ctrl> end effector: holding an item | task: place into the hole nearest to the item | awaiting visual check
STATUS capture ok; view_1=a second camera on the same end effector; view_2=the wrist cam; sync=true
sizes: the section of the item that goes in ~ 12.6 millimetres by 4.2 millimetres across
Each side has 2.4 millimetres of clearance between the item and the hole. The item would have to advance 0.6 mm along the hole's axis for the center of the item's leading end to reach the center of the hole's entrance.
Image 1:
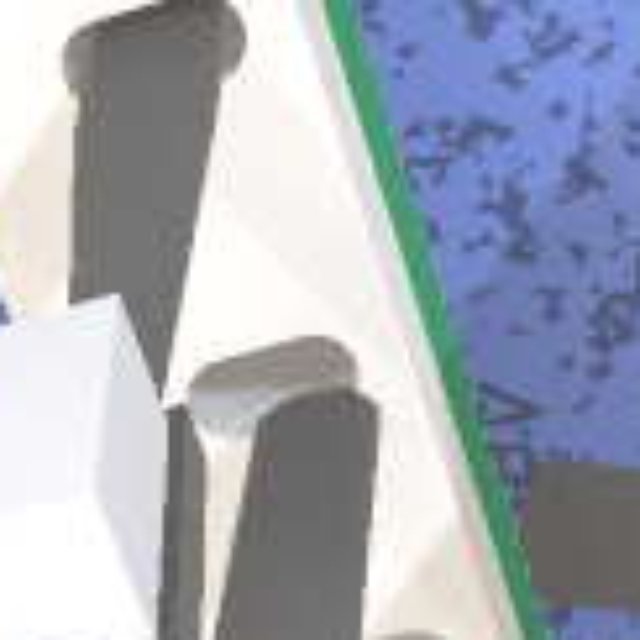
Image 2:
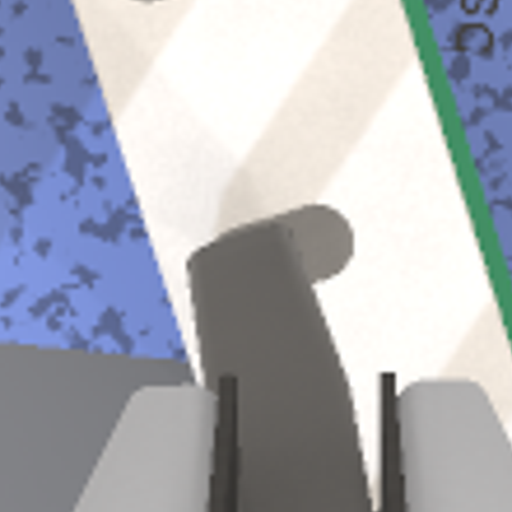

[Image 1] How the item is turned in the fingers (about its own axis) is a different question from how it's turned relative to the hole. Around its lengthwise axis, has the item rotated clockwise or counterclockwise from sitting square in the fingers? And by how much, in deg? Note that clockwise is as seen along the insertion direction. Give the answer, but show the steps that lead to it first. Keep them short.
Across its leading end, its midline runs from x=284, y=409 to x=357, y=394
Square in the fingers, that would run from x=282, y=400 to x=359, y=403
So it's rolled about 15° counterclockwise
So: Counterclockwise, 15°
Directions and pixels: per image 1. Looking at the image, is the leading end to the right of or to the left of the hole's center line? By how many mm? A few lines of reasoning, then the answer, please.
Leading end at x=320, y=401, hole at x=272, y=387
Gap along the axis ≈ 0.6 mm
Pushed straight in, it lands at x=320, y=399
Its miss has a component of 47.2 px right
Scale that way ≈ 10.15 px/mm
Offset = 47.2 / 10.15 = 4.7 mm
So: Right, 4.7 mm
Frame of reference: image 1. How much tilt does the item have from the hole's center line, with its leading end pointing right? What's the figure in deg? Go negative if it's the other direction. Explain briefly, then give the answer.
Leading end at x=320, y=401
30 mm back along its center line: x=295, y=578
If it were straight, that would be at x=333, y=578
The difference has a component of 38.8 px left
At about 11.77 px/mm, that's 38.8 / 11.77 = 3.3 mm
Its tail end leans asin(3.3 / 30) = 6° that way, so its leading end points right
So: 6
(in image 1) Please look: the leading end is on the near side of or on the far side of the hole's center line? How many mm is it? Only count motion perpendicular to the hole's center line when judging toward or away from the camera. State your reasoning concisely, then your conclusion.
Image 1: leading end at x=320, y=401, hole at x=272, y=387
Image 2: leading end at x=238, y=244, hole at x=280, y=253
Let g be the gap along the axis, d the offset away from image 1's camera, and s the offset to the right in image 1
s ≈ 4.7 mm
In image 1 it looks 1.6 mm out along the axis: 0.49 g + 0.87 d - 0.02 s = 1.6
In image 2 it looks -0.8 mm out along the axis: 0.28 g - 0.95 d + 0.11 s = -0.8
Solving: g = 0.7 mm, d = 1.6 mm
So: Far side, 1.6 mm
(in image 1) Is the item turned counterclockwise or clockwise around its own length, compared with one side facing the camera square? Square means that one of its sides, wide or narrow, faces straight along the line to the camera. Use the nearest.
Counterclockwise
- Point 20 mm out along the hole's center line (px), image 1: x=276, y=497
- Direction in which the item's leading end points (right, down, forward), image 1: [0.09, -0.41, 0.91]
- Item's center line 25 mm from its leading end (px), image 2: x=255, y=312
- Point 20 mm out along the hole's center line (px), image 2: x=276, y=308
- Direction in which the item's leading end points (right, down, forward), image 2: [-0.13, -0.05, 0.99]
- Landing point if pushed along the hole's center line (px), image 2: x=238, y=242
